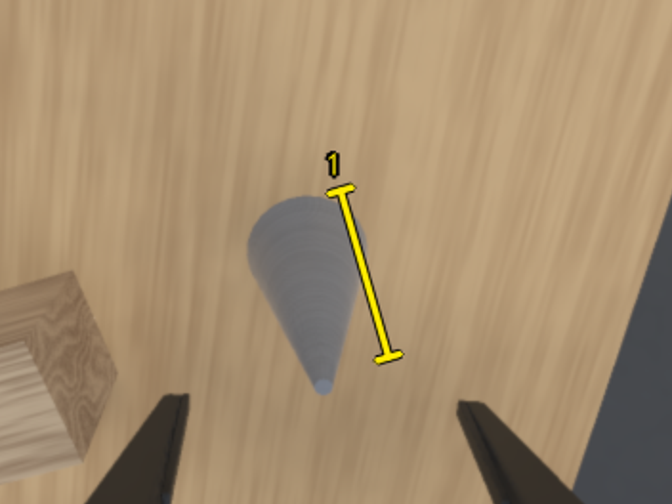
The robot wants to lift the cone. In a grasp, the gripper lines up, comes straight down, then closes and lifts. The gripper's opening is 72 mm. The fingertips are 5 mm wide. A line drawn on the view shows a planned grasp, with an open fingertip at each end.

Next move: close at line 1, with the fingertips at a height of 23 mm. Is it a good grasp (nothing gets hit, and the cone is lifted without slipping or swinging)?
No
